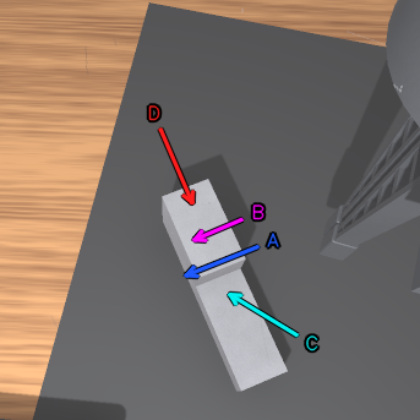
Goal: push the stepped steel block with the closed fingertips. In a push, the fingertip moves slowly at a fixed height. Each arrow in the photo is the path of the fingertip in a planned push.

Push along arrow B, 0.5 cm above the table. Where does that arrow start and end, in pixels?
From [241, 219] to [194, 239]

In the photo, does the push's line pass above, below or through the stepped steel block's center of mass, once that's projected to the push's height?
Above it

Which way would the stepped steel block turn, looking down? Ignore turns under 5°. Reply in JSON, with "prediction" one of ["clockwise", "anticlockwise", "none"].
{"prediction": "anticlockwise"}
